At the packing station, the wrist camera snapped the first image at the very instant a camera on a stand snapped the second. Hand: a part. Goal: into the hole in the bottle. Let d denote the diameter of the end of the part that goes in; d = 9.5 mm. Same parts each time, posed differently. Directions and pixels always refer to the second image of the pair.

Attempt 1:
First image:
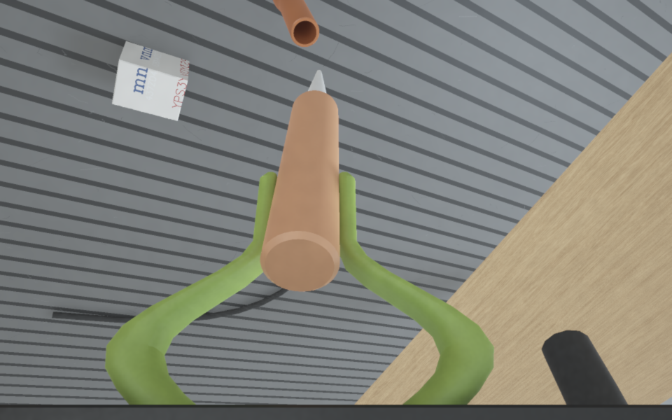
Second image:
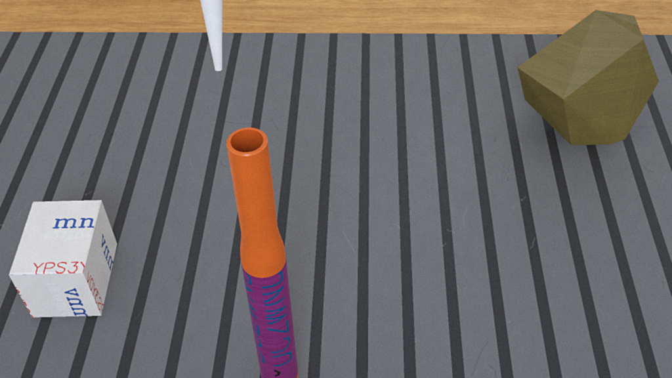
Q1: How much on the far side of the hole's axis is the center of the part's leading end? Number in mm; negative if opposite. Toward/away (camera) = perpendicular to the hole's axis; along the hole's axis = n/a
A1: -1.8

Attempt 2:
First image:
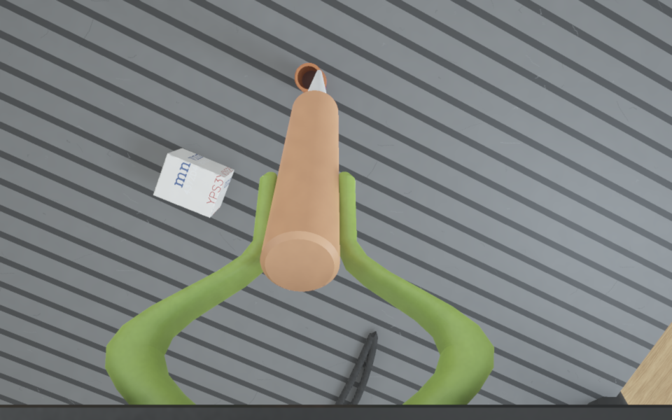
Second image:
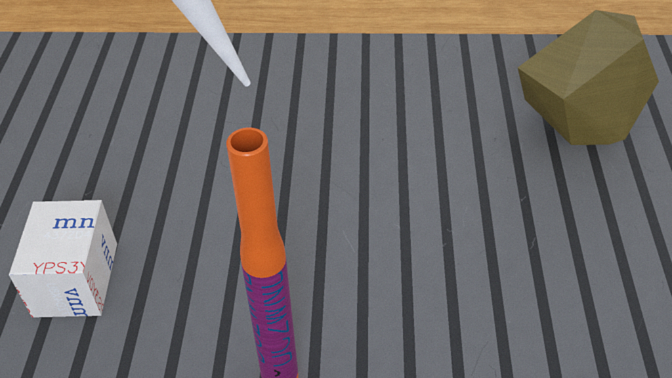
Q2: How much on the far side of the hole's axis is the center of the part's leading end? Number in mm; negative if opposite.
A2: -4.6

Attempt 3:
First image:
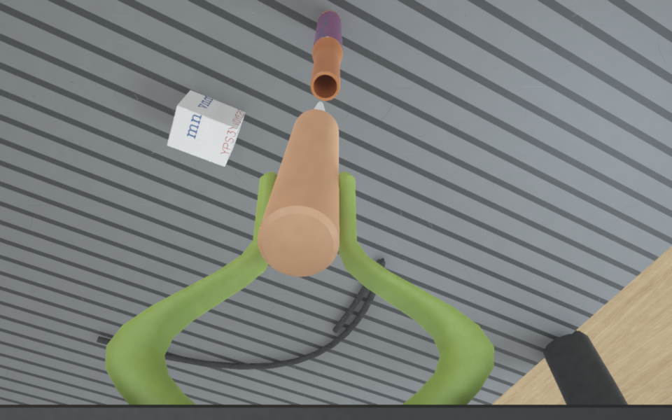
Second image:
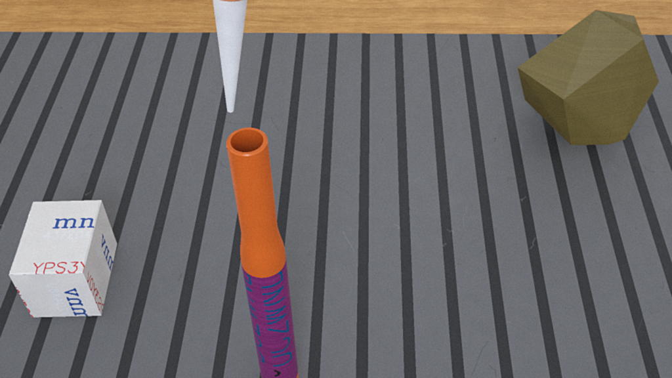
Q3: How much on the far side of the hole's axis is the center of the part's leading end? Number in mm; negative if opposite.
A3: 0.9

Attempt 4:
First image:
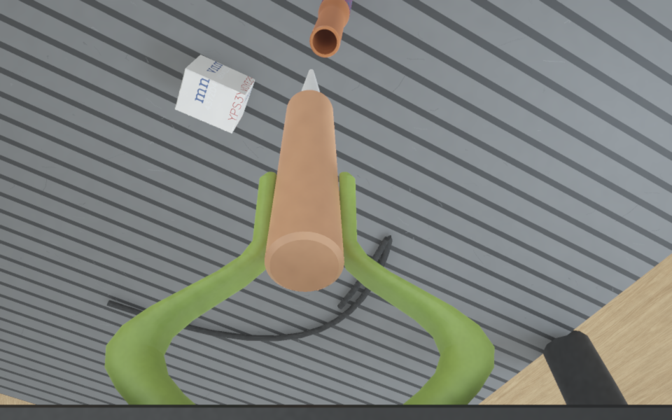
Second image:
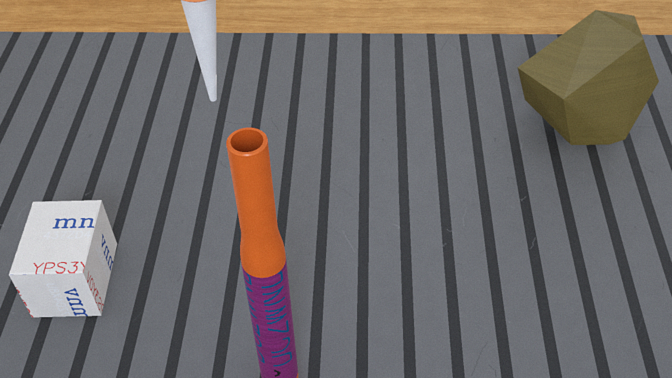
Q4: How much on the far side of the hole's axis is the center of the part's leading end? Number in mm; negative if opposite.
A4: 2.1
